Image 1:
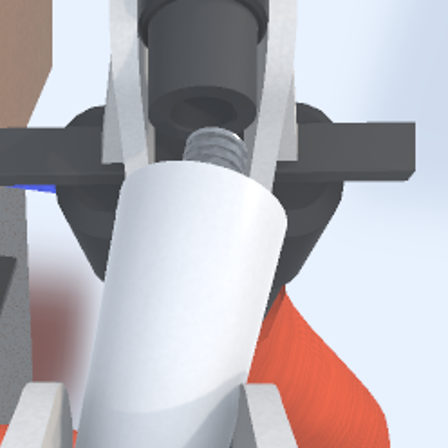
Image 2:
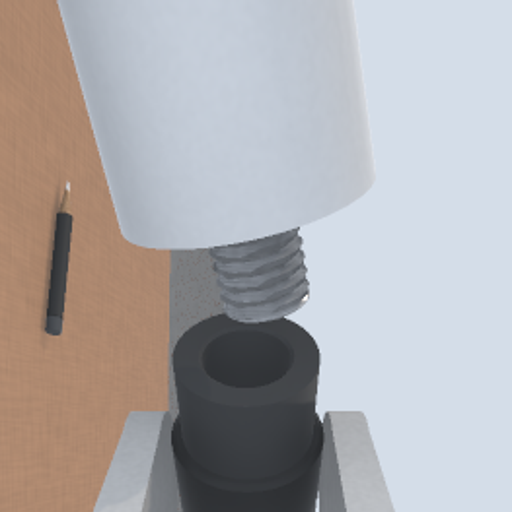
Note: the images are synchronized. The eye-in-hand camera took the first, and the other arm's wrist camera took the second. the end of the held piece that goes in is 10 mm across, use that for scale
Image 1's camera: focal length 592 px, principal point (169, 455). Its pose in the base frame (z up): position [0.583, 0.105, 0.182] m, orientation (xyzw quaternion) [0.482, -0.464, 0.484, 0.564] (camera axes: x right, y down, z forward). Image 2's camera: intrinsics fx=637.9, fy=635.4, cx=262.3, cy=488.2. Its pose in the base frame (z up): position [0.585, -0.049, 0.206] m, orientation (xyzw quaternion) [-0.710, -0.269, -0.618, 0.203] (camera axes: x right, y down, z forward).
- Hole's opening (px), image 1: (202, 115)

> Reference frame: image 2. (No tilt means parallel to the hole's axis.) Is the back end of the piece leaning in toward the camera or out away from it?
away

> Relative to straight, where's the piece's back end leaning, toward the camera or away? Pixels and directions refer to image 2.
It's leaning away from the camera.
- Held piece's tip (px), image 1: (217, 147)
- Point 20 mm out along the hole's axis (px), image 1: (201, 245)
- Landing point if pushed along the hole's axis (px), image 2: (266, 344)
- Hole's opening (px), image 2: (246, 355)
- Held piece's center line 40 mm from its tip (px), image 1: (163, 394)
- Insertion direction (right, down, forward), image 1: [0.00, -1.00, -0.07]
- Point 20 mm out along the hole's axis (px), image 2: (243, 184)
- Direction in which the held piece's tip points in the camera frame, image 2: [0.19, 0.75, 0.63]

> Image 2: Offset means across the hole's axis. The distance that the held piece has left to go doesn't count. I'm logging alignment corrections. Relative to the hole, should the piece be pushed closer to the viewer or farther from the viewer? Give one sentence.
It should be pushed closer to the viewer.

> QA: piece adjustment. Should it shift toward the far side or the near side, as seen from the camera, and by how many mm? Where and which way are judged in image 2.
Near side, 2 mm
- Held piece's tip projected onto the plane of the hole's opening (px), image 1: (217, 109)
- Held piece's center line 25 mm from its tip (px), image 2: (212, 34)
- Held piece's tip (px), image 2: (267, 303)
